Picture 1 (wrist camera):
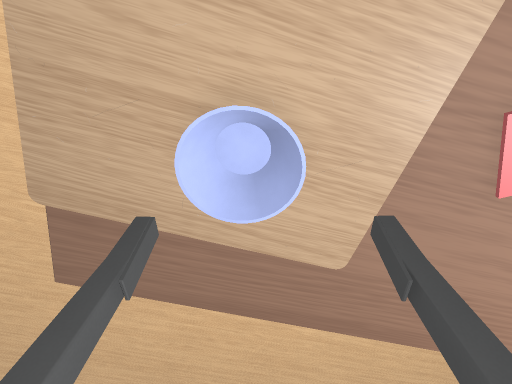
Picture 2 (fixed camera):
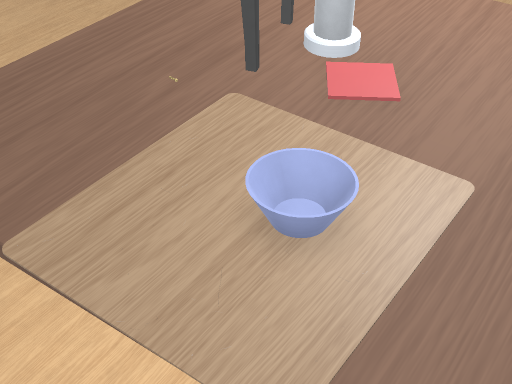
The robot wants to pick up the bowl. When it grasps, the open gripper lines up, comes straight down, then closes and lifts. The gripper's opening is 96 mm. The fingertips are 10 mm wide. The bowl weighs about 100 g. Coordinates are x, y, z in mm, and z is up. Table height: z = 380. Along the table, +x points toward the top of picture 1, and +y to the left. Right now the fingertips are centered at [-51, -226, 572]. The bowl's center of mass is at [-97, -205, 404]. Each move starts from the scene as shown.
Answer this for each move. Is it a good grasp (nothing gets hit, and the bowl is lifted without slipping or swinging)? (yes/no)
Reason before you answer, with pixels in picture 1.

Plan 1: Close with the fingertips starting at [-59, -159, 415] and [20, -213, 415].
Open fingertips: [188, 124] and [247, 24]
Their height above the table: 35 mm
Way in: a finger hits the bowl at [184, 131].
Answer: no

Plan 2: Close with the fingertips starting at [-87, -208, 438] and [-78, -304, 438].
Open fingertips: [242, 164] and [353, 156]
Their height above the table: 58 mm
Way in: clear.
Between the pads: nothing. They close 5 mm short of it.
Answer: no
